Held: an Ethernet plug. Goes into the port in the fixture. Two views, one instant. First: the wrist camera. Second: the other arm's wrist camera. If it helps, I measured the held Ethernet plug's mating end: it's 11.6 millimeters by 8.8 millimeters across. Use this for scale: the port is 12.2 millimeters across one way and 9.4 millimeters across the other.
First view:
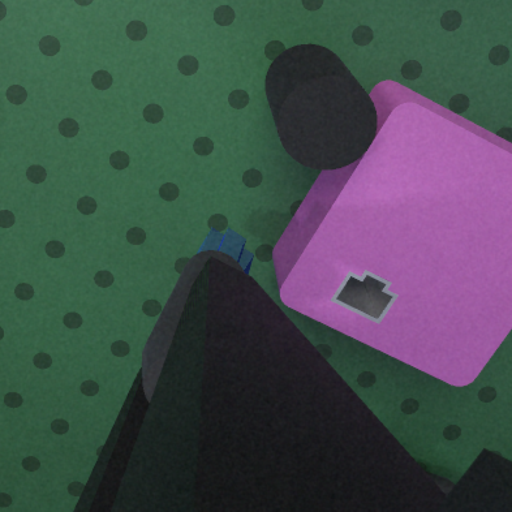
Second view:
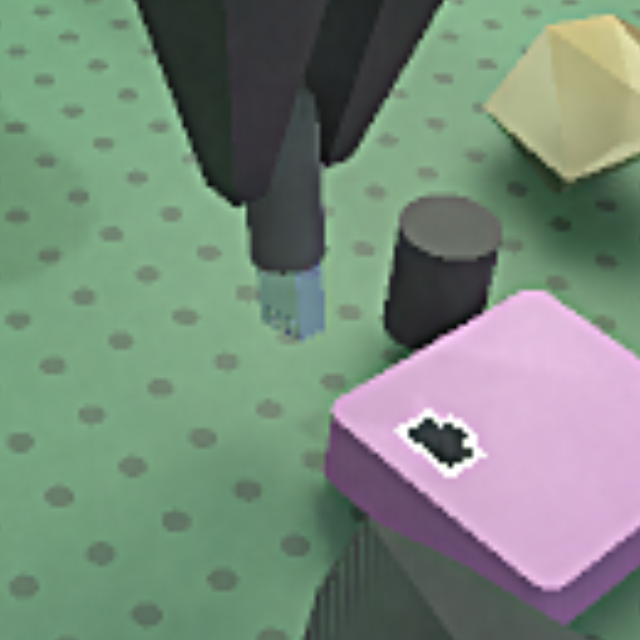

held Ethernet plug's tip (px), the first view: [226, 251]
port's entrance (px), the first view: [364, 297]
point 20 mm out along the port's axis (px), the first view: [387, 357]
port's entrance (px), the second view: [439, 442]
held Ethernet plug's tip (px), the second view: [293, 325]
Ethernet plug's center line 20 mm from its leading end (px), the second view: [286, 234]
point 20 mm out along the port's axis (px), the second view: [457, 364]
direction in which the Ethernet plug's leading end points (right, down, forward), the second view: [0.08, 0.91, 0.39]
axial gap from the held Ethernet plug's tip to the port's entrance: 3 mm
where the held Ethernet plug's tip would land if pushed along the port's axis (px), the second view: [291, 338]
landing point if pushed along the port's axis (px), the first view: [225, 243]
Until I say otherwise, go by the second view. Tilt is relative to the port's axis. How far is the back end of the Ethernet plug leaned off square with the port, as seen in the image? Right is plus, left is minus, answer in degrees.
-10°
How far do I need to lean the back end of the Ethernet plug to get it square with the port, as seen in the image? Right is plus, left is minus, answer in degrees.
10°
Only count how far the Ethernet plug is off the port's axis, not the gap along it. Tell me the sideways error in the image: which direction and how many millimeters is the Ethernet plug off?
Left, 31 mm
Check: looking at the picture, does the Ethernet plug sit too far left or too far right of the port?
Too far left
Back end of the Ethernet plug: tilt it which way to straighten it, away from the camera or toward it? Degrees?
Toward the camera, 10°
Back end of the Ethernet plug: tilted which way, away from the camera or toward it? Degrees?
Away from the camera, 10°
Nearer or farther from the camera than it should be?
farther
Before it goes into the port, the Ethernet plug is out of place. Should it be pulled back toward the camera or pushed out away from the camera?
Pulled back
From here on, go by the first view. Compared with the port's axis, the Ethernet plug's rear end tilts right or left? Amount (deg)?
10° left
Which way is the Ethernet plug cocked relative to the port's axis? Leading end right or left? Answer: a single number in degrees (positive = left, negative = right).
-10
